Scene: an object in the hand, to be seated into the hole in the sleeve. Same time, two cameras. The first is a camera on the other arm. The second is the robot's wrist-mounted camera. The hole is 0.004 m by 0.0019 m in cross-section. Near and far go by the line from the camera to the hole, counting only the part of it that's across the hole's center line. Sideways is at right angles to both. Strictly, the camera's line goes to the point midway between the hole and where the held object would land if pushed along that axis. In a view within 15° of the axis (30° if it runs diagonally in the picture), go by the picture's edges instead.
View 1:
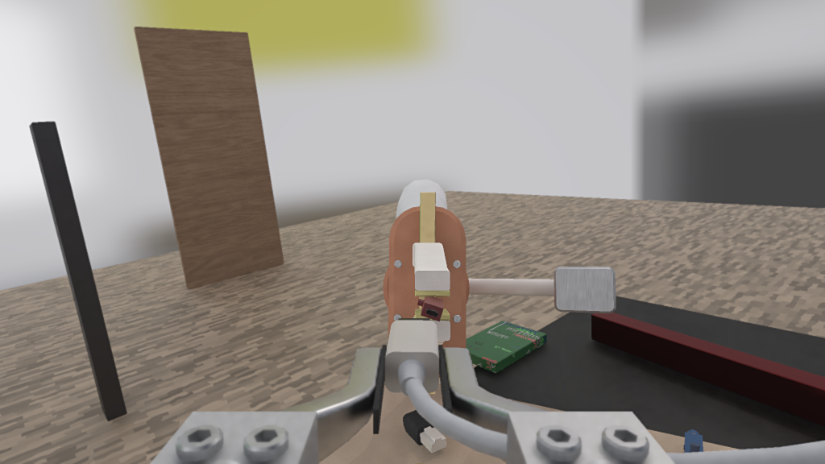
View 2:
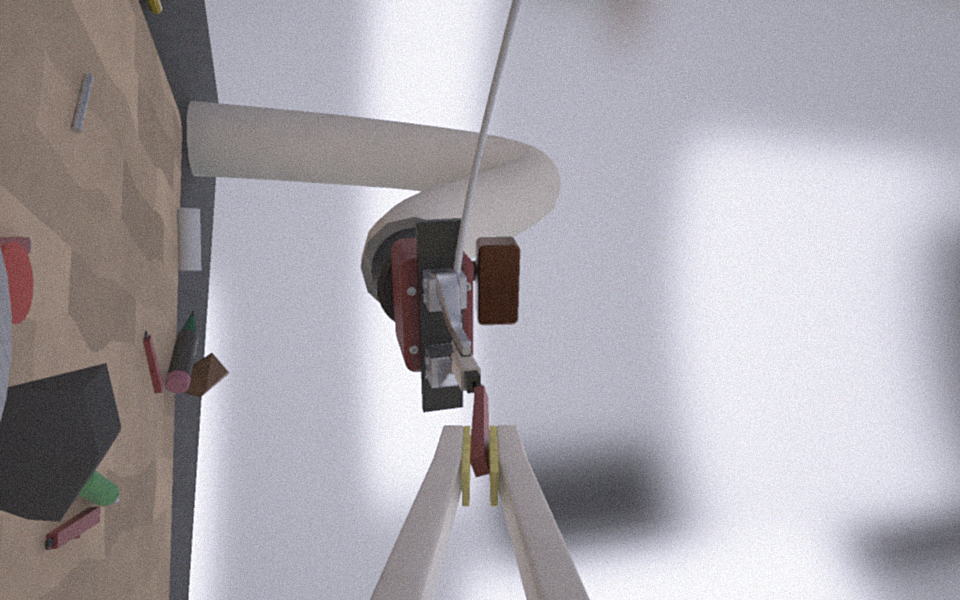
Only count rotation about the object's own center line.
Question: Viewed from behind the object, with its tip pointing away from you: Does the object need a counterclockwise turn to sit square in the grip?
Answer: No

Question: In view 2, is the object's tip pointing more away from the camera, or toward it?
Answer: Away

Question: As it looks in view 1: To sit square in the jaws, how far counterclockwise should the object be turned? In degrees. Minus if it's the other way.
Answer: 18

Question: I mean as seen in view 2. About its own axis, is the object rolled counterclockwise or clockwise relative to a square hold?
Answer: Counterclockwise
